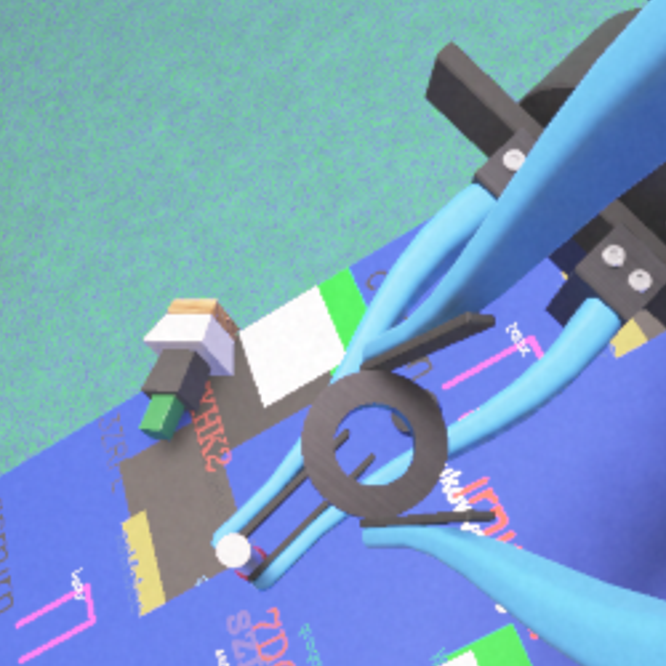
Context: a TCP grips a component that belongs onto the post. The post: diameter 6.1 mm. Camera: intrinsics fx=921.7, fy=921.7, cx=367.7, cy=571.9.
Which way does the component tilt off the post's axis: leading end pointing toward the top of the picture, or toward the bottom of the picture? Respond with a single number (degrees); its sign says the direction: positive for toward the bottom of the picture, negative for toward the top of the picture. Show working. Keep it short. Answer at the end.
Leading end at (373, 447)
10 mm back along its center line: (376, 440)
If it were straight, that would be at (376, 437)
The difference has a component of 3.8 px toward the bottom of the picture
At about 5.9 px/mm, that's 3.8 / 5.9 = 0.6 mm
Its back end leans asin(0.6 / 10) = 3° that way, so its leading end points toward the top of the picture
Answer: -3
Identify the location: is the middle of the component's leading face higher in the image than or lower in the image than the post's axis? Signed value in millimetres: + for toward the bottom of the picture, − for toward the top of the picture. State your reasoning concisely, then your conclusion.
Leading end at (373, 447), post at (233, 550)
Gap along the axis ≈ 7.0 mm
Pushed straight on, it lands at (371, 454)
Its miss has a component of 96.8 px toward the top of the picture
Scale that way ≈ 5.36 px/mm
Offset = 96.8 / 5.36 = 18.1 mm
Answer: -18.1
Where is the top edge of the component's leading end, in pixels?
(373, 375)
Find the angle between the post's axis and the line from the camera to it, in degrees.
7 degrees
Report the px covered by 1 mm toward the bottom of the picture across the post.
5.4
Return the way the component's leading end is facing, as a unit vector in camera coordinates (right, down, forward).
[-0.05, -0.02, 1.00]
